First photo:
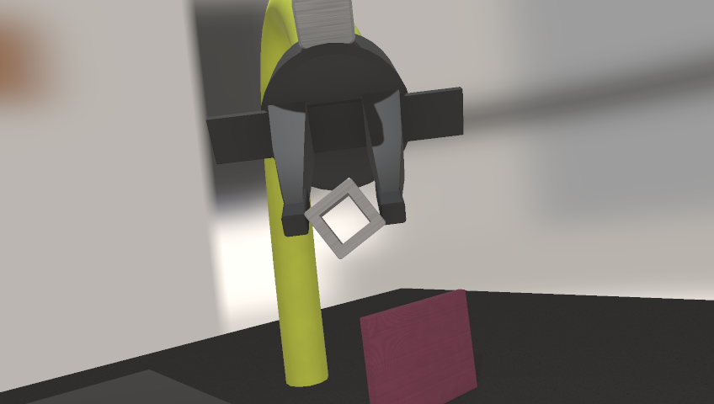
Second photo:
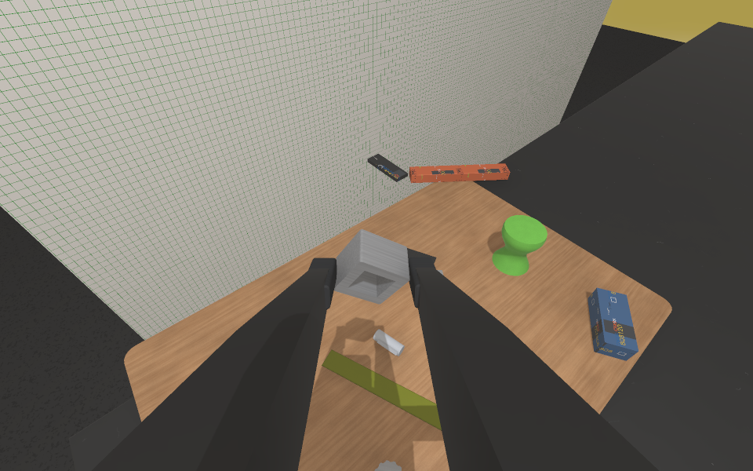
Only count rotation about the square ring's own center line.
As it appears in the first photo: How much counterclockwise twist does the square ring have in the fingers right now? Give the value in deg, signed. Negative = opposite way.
32
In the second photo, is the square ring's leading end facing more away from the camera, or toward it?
Away
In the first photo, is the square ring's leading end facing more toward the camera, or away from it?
Toward
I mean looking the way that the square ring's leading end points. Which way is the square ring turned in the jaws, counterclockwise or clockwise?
Clockwise
